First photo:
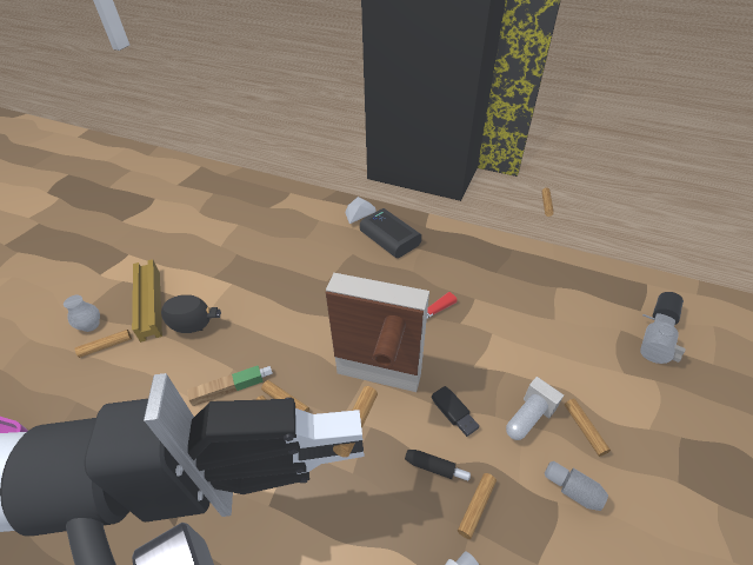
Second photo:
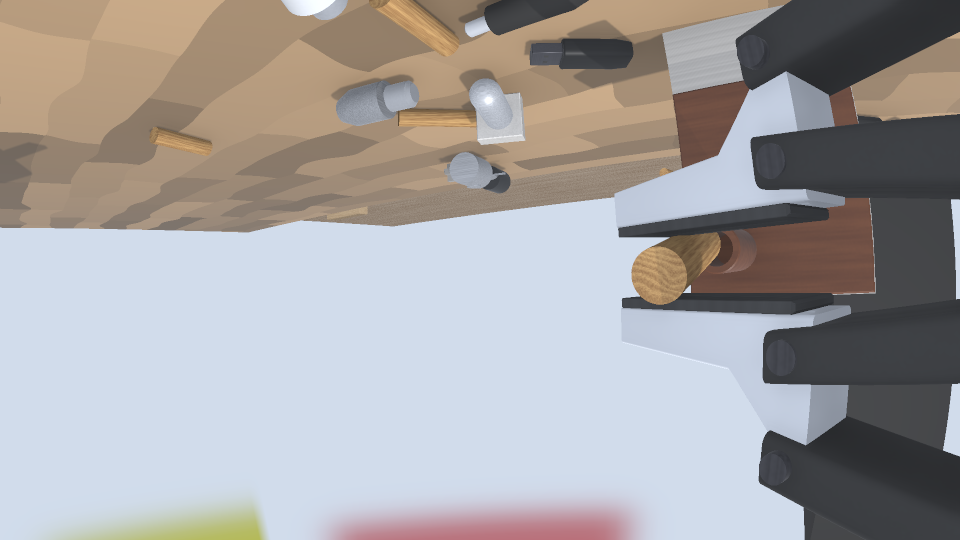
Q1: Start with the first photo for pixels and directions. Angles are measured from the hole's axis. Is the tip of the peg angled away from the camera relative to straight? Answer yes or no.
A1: yes

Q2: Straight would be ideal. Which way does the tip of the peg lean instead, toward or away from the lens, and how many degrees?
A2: Away from the lens, 7.6°

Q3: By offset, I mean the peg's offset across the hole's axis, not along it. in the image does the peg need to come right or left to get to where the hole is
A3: right

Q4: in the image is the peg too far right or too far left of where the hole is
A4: too far left

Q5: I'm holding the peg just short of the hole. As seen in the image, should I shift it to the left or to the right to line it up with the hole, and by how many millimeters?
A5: To the right, 1.8 mm

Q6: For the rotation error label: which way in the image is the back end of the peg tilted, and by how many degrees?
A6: Left, 6.6°

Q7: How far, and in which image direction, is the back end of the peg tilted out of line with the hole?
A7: 6.6° to the left

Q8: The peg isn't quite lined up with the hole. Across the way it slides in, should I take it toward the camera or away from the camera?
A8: toward

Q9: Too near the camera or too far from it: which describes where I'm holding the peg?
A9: Too far from it.

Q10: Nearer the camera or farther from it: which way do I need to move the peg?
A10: Nearer the camera.
